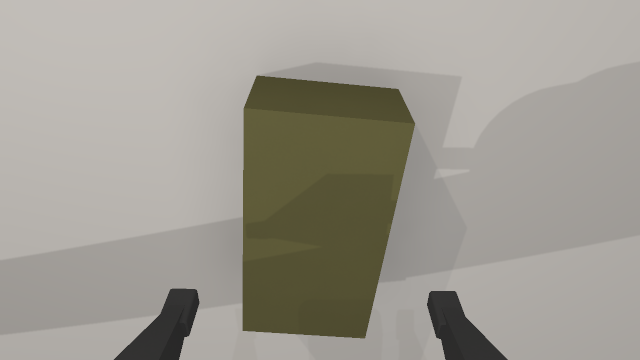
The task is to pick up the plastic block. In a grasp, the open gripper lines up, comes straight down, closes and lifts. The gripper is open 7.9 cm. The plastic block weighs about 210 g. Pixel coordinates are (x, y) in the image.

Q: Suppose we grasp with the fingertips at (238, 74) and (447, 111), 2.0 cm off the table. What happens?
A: It slips out as the fingers close.
